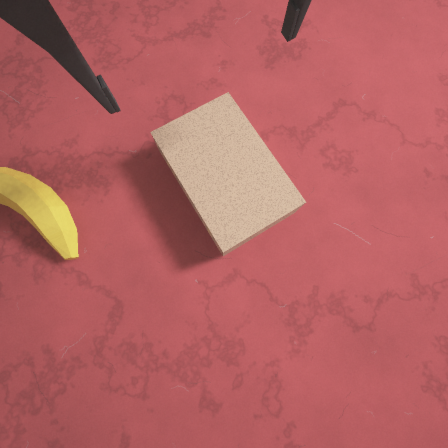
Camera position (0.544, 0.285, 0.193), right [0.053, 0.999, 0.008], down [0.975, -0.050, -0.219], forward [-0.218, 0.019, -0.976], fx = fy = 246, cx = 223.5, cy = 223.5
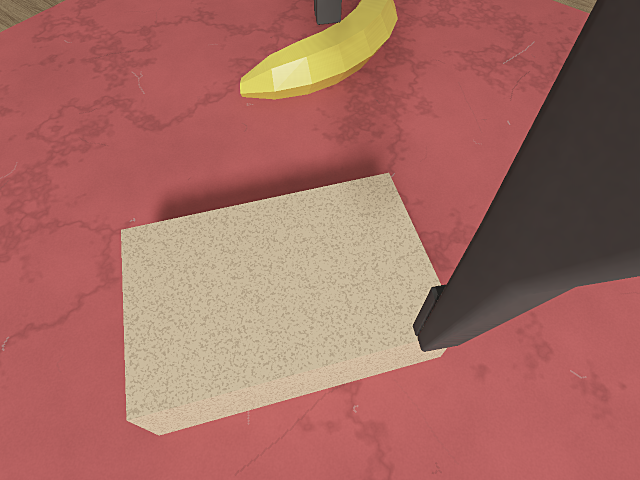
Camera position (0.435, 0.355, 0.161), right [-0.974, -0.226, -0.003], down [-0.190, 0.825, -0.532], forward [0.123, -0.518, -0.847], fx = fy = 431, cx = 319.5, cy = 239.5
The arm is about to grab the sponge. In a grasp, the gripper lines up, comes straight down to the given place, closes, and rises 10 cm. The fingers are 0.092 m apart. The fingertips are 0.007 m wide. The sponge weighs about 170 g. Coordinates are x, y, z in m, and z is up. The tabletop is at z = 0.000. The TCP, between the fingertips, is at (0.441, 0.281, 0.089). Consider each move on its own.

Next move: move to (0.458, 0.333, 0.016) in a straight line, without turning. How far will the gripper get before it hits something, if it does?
About 0.076 m

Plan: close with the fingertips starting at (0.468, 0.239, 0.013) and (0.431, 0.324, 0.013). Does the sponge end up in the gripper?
Yes

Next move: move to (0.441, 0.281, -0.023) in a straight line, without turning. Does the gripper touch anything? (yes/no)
yes

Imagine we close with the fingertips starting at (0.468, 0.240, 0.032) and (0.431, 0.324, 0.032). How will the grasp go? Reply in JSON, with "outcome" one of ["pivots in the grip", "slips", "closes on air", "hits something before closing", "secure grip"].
{"outcome": "closes on air"}

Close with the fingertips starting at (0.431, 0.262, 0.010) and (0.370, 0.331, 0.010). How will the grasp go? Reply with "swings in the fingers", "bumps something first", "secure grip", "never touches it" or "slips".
bumps something first

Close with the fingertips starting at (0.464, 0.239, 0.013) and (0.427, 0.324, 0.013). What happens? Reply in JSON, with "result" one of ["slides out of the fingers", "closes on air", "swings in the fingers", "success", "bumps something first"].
{"result": "success"}

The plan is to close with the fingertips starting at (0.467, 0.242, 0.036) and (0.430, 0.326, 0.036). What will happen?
The fingers miss it, and close on air.

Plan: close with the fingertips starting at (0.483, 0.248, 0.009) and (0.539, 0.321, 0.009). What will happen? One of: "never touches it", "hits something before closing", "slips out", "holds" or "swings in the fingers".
slips out

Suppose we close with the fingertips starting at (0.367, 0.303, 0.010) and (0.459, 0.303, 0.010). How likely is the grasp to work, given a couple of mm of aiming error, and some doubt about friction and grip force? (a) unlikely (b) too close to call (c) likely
a

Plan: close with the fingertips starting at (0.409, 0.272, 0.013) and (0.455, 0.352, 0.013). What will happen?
It slips out as the fingers close.

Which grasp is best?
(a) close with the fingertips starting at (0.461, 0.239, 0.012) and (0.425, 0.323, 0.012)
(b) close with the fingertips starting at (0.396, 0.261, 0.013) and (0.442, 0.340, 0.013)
(a)

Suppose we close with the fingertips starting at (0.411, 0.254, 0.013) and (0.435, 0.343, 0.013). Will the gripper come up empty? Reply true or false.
true
